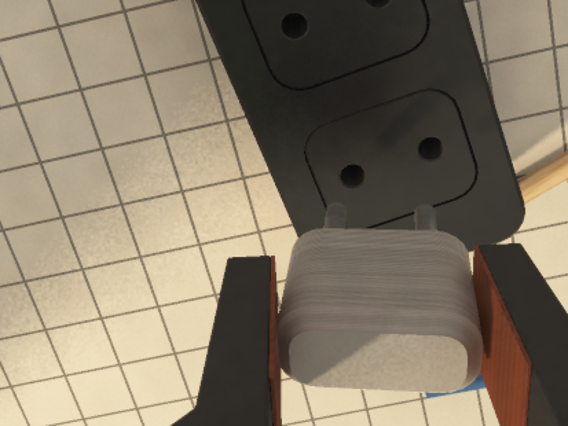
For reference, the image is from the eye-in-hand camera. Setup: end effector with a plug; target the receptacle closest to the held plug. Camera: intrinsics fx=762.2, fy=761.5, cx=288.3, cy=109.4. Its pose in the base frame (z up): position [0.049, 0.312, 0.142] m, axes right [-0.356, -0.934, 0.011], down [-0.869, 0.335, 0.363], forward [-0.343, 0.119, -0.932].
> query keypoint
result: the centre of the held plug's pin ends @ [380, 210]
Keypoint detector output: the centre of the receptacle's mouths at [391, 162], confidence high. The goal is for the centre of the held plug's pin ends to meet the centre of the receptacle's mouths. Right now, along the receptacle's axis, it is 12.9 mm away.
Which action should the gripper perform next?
Tilt the plug's back end 8° to the right, pivoting on its tip. Roll it 18° anticlockwise, as seen from its back end. Shift the plug 5.4 mm to the right and 4.0 mm nearer to the camera. Then slide it straight in.

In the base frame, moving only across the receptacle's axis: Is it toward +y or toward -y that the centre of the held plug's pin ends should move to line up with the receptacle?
-y

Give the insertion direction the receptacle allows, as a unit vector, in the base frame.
[0.00, 0.00, -1.00]

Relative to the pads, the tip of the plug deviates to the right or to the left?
right

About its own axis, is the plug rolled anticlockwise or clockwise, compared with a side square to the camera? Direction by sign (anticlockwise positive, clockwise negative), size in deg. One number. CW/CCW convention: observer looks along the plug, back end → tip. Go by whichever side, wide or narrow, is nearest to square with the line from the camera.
1

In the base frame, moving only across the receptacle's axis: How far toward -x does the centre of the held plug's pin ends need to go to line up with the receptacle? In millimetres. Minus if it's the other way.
-3.6

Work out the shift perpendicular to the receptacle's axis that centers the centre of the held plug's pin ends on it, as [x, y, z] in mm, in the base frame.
[3.6, -5.6, 0.0]

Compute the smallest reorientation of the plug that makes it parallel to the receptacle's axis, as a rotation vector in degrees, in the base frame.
[8, 0, 0]

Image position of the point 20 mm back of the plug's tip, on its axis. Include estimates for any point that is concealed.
[379, 264]

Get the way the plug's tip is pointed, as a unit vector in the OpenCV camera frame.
[0.12, -0.41, 0.91]

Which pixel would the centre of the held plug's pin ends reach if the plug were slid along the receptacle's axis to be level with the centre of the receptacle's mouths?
[373, 183]
